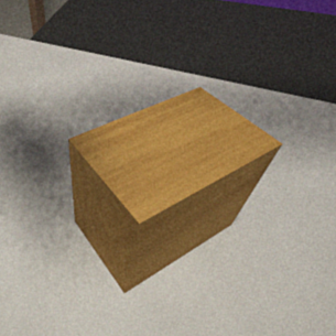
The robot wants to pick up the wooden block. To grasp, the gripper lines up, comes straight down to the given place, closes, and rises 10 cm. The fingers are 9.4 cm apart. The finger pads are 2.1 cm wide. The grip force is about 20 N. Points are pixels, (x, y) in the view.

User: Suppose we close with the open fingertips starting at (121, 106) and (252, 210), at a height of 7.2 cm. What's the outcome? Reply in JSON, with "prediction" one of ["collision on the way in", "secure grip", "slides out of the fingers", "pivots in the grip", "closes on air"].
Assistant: {"prediction": "secure grip"}
